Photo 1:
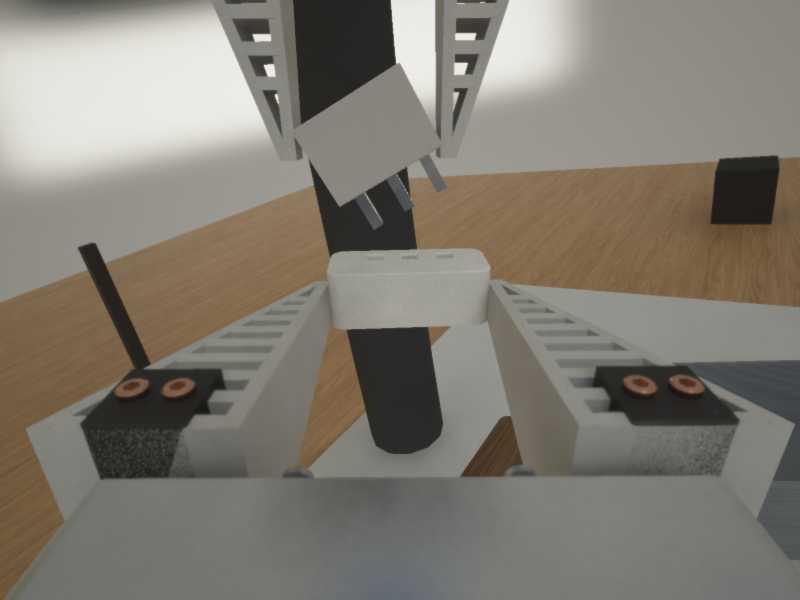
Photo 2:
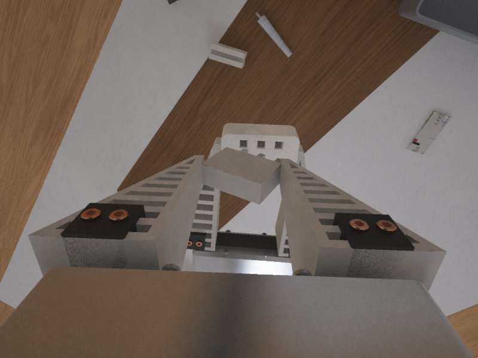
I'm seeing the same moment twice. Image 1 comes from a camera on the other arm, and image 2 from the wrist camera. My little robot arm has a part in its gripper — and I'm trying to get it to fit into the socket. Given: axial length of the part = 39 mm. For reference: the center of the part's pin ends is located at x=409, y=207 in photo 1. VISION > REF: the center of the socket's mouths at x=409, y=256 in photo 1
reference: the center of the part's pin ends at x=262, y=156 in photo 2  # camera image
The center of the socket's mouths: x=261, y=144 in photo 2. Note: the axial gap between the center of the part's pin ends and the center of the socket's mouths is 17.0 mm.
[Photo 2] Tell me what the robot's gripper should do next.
Tilt the part's back end 28.8° right and 5.2° away from the camera, pivoting on its leading end. Then guide it straight in.
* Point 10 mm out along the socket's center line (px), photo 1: x=408, y=228
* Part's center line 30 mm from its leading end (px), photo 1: x=361, y=124
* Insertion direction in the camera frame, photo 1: [0.01, 0.91, 0.42]
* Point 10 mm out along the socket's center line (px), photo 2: x=261, y=151
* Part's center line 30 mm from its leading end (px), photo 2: x=237, y=176
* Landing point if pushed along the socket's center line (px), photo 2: x=261, y=145
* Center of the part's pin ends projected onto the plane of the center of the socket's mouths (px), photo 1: x=409, y=256

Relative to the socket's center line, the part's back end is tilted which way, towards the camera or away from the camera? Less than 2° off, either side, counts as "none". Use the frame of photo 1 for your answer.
none
